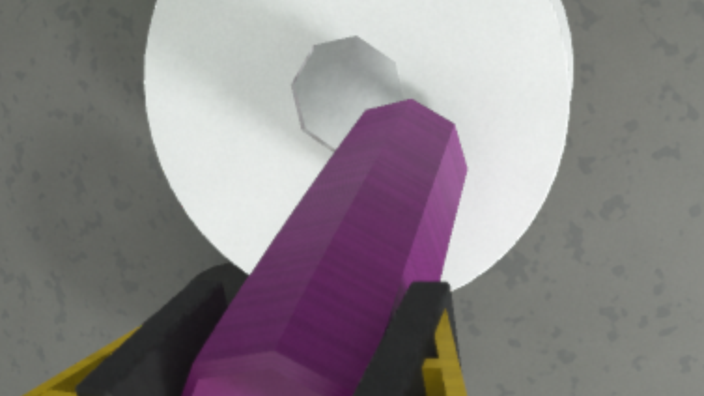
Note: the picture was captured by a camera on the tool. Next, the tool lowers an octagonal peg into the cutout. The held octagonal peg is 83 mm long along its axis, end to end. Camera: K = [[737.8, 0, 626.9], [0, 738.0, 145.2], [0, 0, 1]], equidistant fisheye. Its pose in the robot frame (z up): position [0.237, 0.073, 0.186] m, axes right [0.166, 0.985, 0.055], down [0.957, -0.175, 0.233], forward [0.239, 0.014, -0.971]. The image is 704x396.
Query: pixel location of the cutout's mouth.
(346, 96)

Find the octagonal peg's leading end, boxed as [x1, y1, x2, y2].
[354, 104, 460, 206]

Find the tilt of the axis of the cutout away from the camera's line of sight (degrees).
21 degrees

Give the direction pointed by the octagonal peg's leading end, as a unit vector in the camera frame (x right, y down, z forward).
[-0.10, -0.35, 0.93]

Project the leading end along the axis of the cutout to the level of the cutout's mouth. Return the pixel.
(410, 152)

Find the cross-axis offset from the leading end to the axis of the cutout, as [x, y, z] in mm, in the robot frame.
[-13.6, -10.7, 0.0]

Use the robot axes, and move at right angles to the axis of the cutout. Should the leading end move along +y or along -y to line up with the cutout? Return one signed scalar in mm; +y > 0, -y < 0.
-10.7

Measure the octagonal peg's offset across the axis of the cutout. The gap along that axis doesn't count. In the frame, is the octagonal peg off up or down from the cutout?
down

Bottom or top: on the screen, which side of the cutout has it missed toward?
bottom

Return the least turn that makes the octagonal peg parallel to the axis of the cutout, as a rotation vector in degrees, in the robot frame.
[2, -7, 0]

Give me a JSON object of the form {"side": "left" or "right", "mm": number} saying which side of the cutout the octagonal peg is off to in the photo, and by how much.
{"side": "right", "mm": 12.9}

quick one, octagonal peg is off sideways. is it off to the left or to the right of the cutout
to the right

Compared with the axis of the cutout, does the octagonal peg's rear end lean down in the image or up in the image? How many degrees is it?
Down, 7 degrees

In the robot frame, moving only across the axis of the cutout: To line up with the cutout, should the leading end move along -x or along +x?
-x

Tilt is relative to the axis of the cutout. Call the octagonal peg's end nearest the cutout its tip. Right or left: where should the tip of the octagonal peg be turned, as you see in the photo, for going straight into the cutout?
right

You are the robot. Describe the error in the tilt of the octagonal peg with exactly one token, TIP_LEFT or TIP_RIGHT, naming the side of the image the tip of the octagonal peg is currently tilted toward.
TIP_LEFT
